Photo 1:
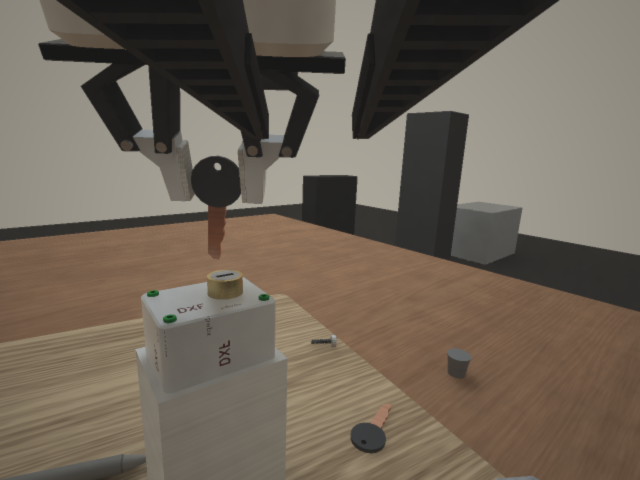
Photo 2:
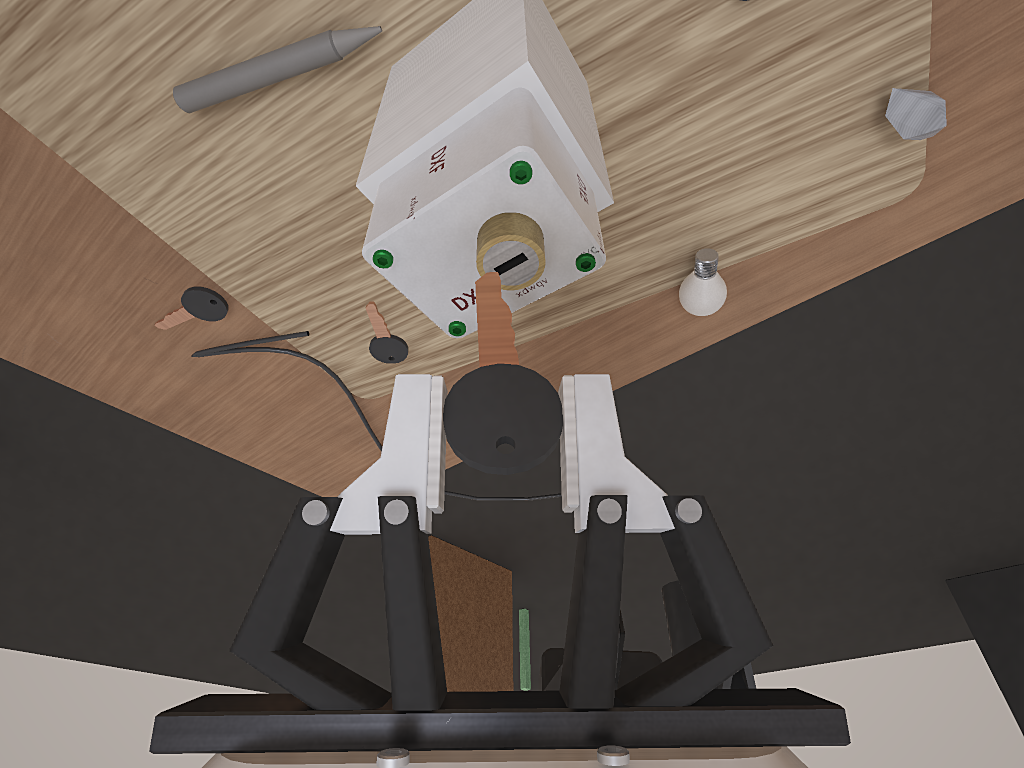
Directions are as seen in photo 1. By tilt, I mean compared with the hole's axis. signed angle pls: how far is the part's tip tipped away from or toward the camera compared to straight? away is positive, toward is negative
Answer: +7°

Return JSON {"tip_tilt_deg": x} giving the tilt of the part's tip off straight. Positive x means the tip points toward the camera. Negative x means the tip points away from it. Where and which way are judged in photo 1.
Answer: {"tip_tilt_deg": -7}

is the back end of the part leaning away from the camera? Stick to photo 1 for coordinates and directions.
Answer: no

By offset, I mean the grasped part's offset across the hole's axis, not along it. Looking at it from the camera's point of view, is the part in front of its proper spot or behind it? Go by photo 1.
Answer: behind

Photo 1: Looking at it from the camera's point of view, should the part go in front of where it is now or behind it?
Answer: front

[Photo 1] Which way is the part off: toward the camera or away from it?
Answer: Away from the camera, 4.1 mm.

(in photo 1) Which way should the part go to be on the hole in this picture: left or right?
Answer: right

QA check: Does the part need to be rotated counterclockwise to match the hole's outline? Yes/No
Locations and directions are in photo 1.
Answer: Yes

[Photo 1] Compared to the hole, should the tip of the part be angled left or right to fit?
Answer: Right.

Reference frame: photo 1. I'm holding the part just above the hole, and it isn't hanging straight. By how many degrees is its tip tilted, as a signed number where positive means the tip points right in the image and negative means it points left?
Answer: -2°
